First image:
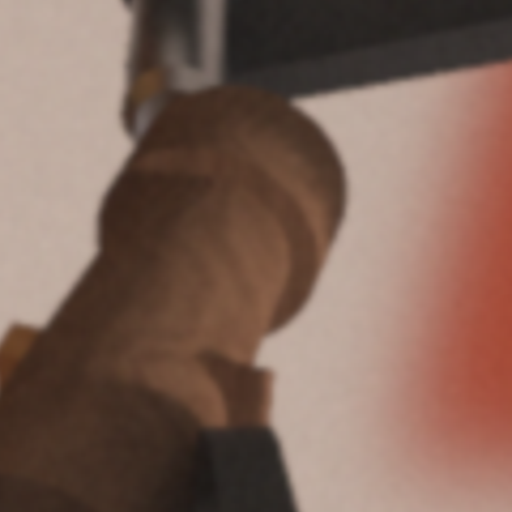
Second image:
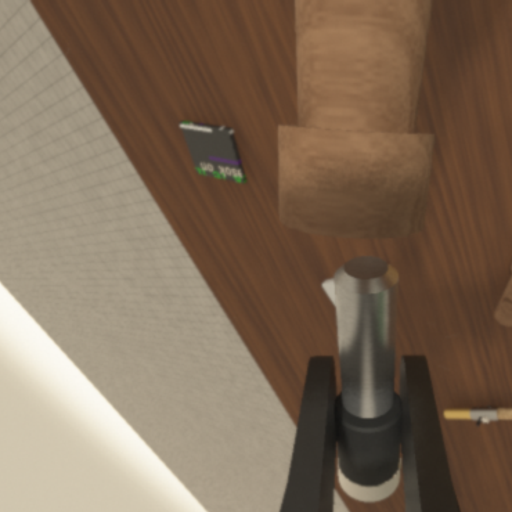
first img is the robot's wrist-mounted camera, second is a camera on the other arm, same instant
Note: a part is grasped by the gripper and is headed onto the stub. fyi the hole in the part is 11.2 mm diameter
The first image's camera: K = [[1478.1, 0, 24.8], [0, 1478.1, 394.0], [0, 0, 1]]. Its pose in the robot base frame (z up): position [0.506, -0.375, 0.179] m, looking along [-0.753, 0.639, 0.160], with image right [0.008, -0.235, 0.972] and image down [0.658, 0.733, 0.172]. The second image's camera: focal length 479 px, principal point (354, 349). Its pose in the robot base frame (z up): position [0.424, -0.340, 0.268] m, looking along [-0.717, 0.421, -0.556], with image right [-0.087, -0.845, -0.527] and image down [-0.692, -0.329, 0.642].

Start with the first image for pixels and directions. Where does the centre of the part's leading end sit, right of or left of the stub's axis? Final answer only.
right
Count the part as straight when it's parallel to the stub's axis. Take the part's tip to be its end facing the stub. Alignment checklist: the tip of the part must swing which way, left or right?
left
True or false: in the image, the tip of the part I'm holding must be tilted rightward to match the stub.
False
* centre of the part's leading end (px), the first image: (240, 182)
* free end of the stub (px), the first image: (173, 122)
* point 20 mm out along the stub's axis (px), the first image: (168, 231)
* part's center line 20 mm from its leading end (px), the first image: (178, 298)
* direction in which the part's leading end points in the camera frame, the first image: [0.37, -0.60, 0.71]
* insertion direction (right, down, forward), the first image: [0.10, -0.64, 0.77]
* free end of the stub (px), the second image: (366, 267)
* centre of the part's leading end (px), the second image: (351, 222)
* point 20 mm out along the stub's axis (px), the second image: (364, 144)
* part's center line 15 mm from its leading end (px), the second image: (358, 105)
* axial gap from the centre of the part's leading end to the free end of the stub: 0.0111 m
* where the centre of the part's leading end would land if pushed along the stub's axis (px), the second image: (354, 288)
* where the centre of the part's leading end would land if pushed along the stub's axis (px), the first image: (239, 124)
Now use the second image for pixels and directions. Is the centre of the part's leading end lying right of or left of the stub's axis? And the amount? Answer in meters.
left, 0.0020 m
